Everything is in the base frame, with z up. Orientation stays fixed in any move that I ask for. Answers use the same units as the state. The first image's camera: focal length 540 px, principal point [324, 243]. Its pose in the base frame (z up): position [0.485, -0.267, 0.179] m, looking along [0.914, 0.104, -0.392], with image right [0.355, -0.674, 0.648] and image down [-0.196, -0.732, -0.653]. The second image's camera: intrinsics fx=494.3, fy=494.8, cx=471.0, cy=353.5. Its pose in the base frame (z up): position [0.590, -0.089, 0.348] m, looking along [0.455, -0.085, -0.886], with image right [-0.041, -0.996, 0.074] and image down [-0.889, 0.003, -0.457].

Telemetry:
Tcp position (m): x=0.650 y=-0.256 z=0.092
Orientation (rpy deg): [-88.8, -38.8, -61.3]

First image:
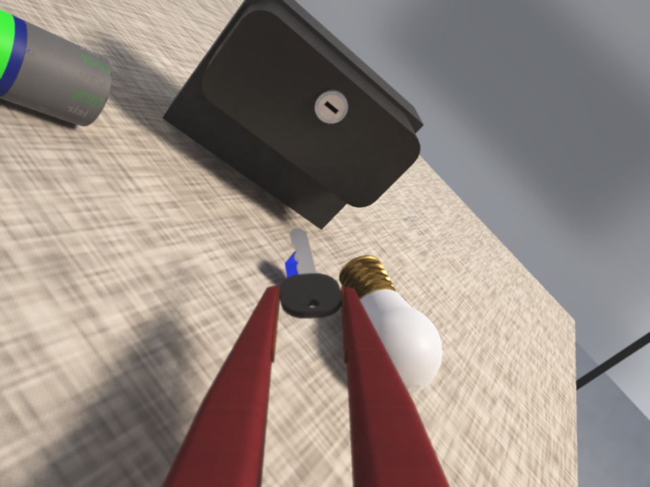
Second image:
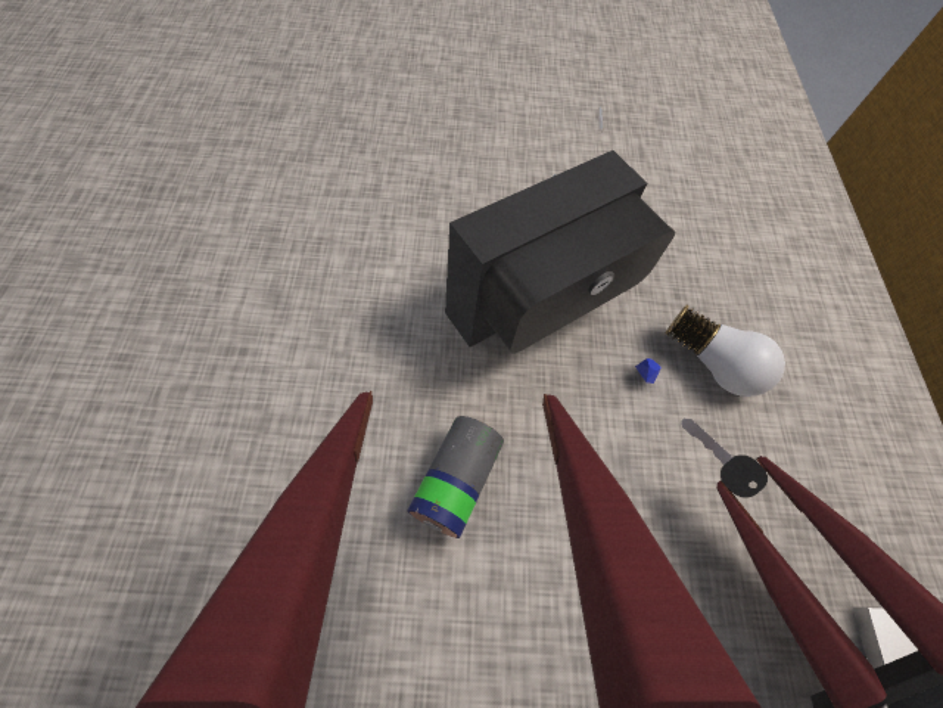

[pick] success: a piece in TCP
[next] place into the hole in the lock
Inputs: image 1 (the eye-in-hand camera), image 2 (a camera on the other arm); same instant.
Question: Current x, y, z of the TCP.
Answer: x=0.650 y=-0.256 z=0.092
